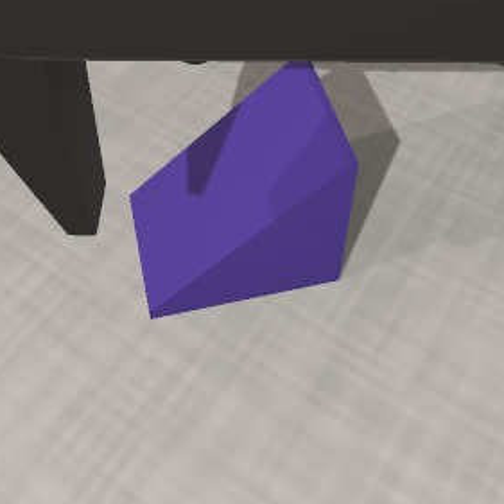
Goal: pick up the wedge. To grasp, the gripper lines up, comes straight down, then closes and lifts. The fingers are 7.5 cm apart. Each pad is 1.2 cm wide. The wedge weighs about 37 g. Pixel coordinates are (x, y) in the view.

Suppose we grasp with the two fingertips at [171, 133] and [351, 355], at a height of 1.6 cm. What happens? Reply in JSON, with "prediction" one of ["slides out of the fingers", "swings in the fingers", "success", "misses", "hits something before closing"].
{"prediction": "success"}
